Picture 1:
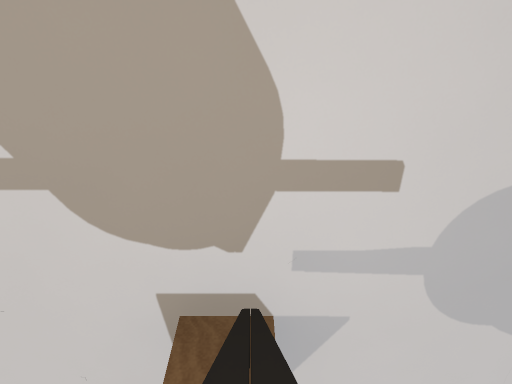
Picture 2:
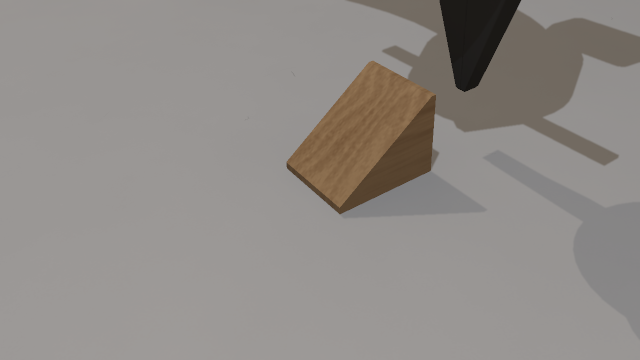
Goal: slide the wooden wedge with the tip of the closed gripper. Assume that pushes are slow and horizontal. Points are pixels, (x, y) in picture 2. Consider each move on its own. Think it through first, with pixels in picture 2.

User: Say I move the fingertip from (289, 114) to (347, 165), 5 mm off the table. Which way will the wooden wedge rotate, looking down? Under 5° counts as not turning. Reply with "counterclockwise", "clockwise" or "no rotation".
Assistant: Center of mass: (370, 139)
Looking along the push, its line passes 12 mm right of the center of mass.
Pushing on the right turns it counterclockwise.
Answer: counterclockwise

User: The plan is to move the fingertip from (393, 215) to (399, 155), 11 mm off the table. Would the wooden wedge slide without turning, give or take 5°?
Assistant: Center of mass: (370, 139)
Looking along the push, its line passes 12 mm right of the center of mass.
Pushing on the right turns it counterclockwise.
Answer: No
